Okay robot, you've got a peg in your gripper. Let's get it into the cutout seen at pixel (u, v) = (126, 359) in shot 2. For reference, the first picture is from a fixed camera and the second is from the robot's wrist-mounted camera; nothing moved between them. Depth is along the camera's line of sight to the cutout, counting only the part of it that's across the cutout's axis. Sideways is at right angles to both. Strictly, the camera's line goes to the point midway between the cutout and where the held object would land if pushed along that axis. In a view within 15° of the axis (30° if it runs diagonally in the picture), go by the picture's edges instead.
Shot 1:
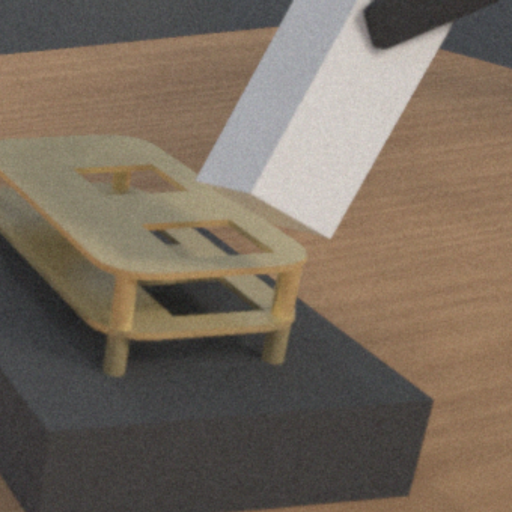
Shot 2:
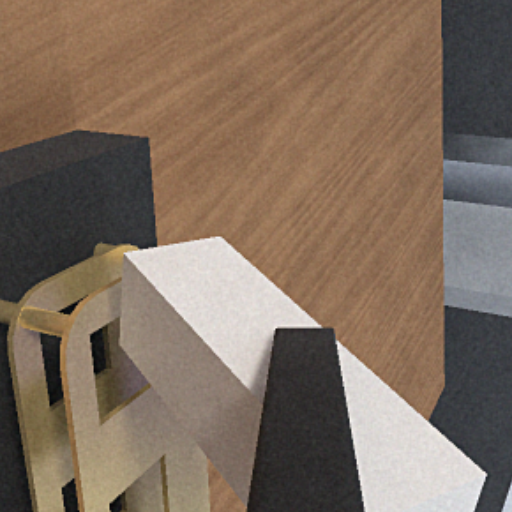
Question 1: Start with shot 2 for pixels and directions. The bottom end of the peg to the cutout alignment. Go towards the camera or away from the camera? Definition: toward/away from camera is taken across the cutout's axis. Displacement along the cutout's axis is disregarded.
Away
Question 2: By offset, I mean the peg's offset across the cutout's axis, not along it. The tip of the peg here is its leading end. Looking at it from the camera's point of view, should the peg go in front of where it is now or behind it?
behind
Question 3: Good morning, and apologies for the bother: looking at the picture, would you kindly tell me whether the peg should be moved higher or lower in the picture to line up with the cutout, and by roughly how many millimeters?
Lower, by 17.4 mm
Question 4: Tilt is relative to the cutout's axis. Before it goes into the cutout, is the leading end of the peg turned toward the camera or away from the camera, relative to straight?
away
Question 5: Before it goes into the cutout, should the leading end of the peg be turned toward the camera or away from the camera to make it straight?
toward
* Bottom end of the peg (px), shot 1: (261, 209)
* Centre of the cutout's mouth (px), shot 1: (206, 238)
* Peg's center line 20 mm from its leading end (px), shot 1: (307, 126)
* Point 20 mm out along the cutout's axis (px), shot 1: (219, 156)
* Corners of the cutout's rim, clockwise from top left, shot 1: (140, 224), (229, 219), (275, 252), (182, 258)
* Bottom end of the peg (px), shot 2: (169, 290)
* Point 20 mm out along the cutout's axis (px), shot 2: (198, 377)
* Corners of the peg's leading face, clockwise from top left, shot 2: (123, 252), (220, 236), (210, 322), (119, 344)
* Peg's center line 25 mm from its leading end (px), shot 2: (227, 351)
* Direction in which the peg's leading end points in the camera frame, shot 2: [-0.56, -0.48, 0.68]
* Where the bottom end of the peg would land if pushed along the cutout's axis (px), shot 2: (116, 279)
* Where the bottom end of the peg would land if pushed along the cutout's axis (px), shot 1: (250, 269)
